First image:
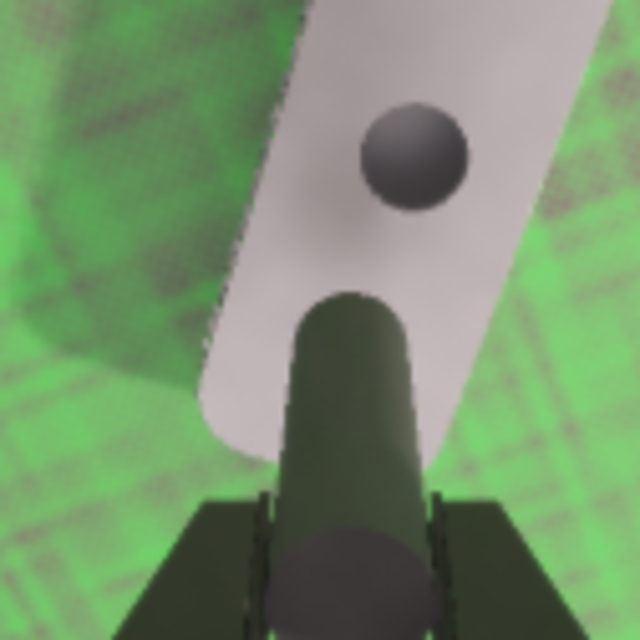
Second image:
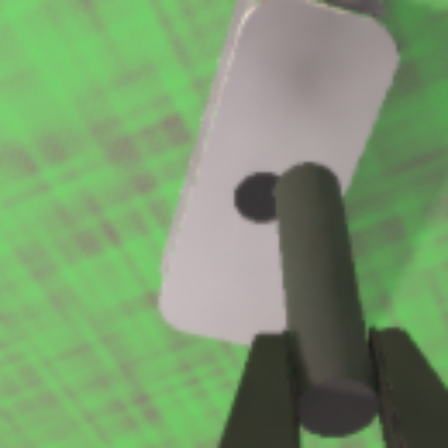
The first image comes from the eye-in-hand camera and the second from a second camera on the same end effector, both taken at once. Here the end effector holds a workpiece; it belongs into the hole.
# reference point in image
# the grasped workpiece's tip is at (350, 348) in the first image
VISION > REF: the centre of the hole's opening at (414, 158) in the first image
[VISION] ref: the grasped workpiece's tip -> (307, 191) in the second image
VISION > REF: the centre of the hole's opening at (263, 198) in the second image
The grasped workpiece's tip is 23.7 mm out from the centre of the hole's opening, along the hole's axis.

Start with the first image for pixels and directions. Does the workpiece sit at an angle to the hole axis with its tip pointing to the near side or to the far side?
Far side
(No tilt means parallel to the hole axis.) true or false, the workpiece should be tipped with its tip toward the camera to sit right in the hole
true
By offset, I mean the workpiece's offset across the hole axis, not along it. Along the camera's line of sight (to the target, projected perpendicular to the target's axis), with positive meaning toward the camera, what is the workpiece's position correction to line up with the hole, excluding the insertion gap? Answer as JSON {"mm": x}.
{"mm": 14.7}
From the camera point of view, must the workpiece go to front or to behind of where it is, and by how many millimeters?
To front, 14.7 mm
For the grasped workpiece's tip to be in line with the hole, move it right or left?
Right
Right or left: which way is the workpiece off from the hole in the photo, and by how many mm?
Left, 9.7 mm
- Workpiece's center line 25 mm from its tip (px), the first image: (350, 429)
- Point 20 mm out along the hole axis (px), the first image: (423, 204)
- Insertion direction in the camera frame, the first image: [-0.01, -0.43, 0.90]
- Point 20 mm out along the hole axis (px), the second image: (266, 247)
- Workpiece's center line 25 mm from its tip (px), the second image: (317, 267)
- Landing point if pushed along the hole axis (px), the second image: (300, 134)
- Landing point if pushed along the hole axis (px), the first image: (348, 279)
